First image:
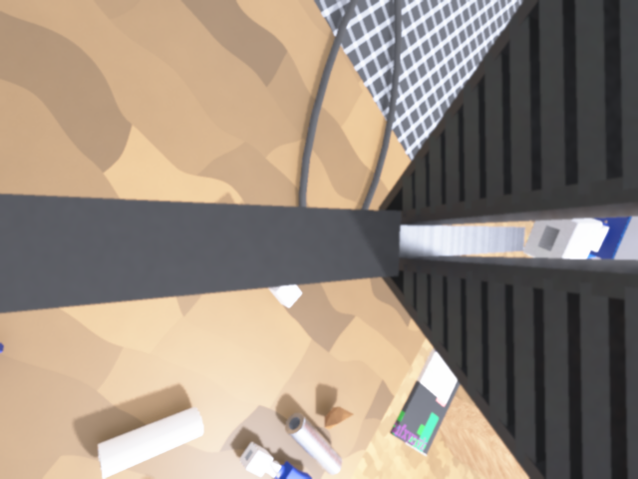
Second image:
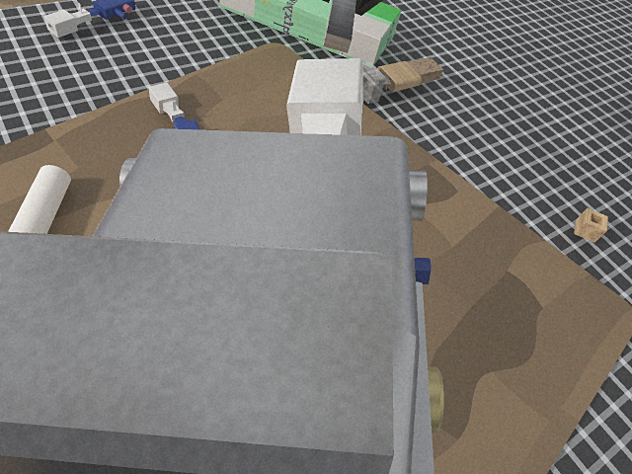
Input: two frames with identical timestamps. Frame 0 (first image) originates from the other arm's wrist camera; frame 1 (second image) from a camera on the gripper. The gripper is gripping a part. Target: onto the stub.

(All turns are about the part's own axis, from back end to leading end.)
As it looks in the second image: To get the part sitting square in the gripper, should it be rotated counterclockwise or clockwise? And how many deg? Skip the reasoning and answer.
3° clockwise
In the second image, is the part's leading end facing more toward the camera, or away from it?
away
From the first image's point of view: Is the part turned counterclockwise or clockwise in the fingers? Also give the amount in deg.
3° clockwise
